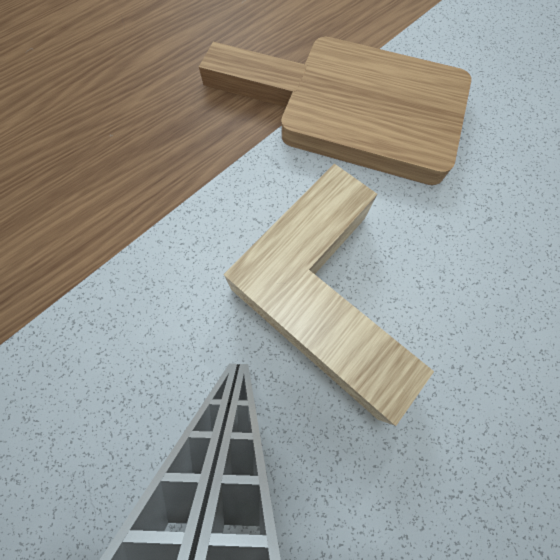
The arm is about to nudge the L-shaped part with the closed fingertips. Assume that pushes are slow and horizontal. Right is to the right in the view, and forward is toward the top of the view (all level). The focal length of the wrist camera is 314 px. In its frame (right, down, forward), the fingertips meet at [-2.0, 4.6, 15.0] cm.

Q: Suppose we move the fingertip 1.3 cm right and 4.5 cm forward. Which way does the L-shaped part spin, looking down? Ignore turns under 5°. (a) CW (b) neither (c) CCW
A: a

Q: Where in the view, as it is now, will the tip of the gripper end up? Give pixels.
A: [267, 286]

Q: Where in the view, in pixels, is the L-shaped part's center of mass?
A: [319, 287]

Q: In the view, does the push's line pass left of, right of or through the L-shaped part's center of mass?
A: Left of it
